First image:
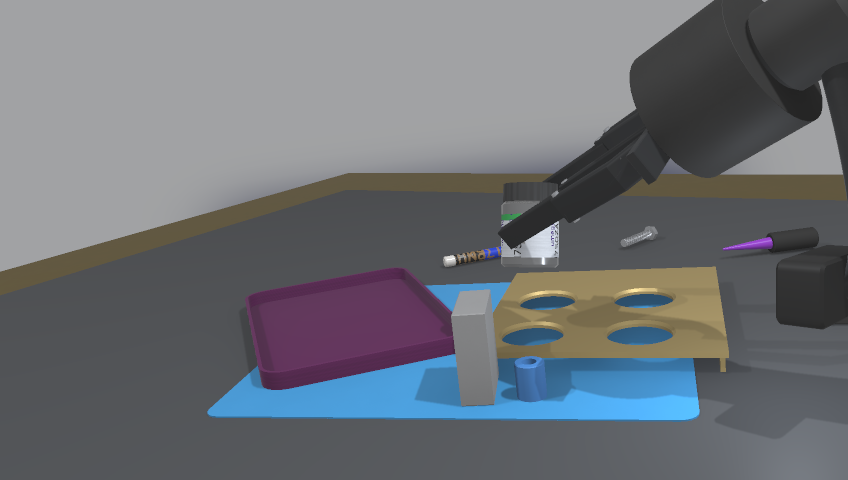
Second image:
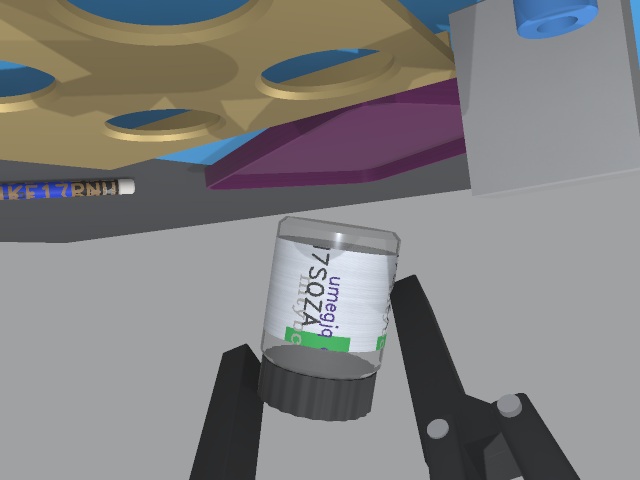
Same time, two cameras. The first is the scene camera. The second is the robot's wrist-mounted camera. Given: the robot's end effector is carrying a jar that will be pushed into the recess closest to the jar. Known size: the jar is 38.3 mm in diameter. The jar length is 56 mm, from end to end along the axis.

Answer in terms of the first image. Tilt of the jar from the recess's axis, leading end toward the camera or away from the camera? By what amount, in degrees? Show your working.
If it were straight, the jar would be seen about 74° from end-on
It's seen about 89° from end-on
Its back end leans 89 - 74 = 15° away from the camera, so its leading end points toward the camera
Final answer: 15° toward
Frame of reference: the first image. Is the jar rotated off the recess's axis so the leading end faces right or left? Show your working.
Leading end at (529, 267)
50 mm back along its center line: (530, 192)
If it were straight, that would be at (522, 193)
The difference has a component of 7.8 px right
At about 1.52 px/mm, that's 7.8 / 1.52 = 5.1 mm
Its back end leans asin(5.1 / 50) = 6° that way, so its leading end points left
Final answer: Left
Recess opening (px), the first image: (532, 333)
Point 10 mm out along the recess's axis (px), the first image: (530, 319)
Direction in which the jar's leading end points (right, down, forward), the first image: [-0.01, 1.00, -0.02]
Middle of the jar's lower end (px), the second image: (340, 224)
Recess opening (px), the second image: (328, 77)
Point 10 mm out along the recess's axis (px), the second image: (332, 108)
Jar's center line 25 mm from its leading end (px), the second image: (328, 303)
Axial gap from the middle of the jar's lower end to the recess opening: 46.6 mm
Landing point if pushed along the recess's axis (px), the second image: (322, 76)
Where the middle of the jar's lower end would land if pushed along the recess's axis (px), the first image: (535, 332)
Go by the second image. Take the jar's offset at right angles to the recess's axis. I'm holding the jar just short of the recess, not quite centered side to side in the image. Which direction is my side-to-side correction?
Rightward.
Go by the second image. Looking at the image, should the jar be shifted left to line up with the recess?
No
